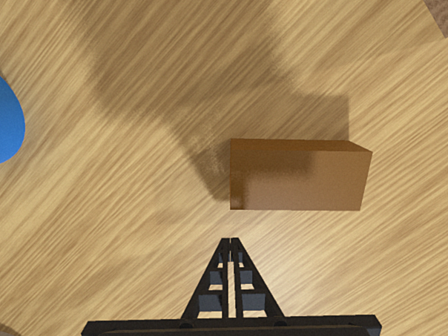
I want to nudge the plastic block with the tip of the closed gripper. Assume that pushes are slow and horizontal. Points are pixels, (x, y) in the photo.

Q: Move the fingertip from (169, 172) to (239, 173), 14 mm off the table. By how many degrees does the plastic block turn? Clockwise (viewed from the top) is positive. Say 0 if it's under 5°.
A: 0

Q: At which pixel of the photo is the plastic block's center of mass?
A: (292, 173)

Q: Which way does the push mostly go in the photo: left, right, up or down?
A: right
